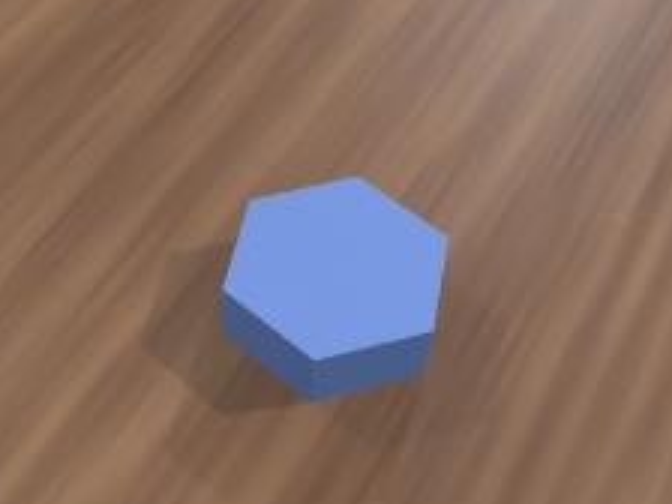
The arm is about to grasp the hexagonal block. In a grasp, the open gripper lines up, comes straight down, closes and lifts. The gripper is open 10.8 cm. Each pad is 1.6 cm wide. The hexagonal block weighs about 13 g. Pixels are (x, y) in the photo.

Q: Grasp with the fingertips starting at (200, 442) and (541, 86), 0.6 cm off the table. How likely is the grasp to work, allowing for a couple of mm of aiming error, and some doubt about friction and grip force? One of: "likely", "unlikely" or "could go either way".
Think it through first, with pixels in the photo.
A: Way in: clear.
The fingers overlap it by 0.7 cm from their tips.
Width at the pads: 3.5 cm
Once gripped, the pads press on it head-on.
Weight: about 13 g
Center of mass: (335, 284), 0.2 cm horizontally from the middle of where it's gripped
The pads can hold that.
Answer: likely
